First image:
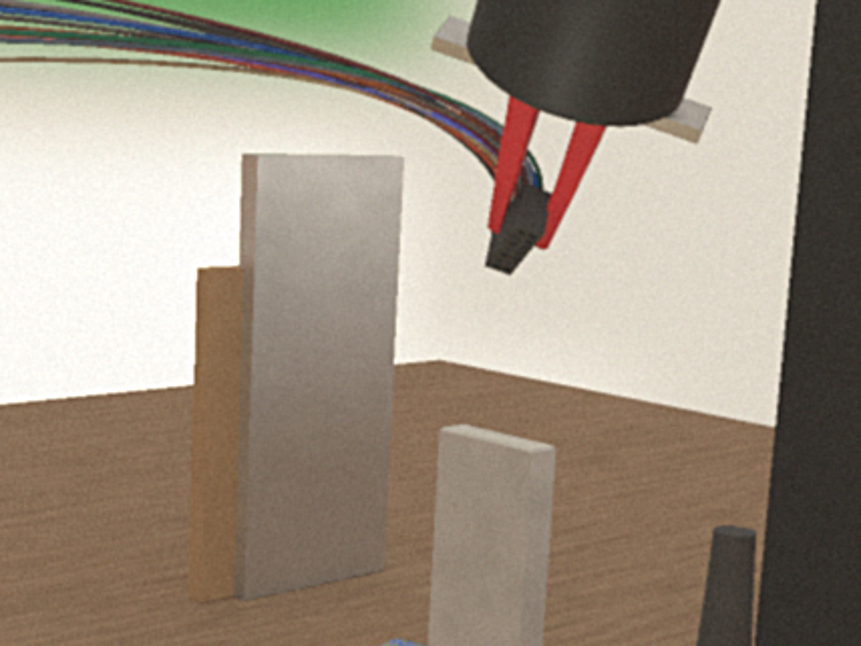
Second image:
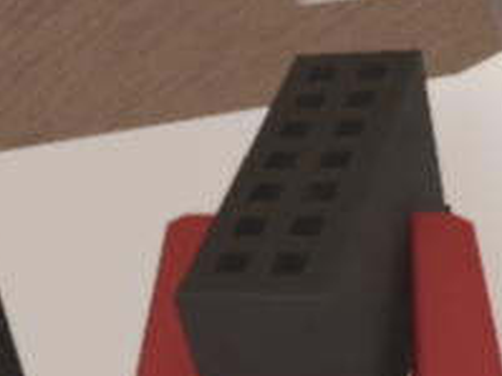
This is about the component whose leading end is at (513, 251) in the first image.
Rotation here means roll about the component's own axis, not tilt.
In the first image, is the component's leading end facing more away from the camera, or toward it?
Toward

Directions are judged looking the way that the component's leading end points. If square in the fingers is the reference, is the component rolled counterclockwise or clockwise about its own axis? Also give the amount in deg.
Counterclockwise, 14 degrees

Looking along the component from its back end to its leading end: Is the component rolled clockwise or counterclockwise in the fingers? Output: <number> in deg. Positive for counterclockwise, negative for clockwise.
14

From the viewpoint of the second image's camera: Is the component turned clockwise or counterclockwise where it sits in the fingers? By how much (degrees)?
Clockwise, 14 degrees
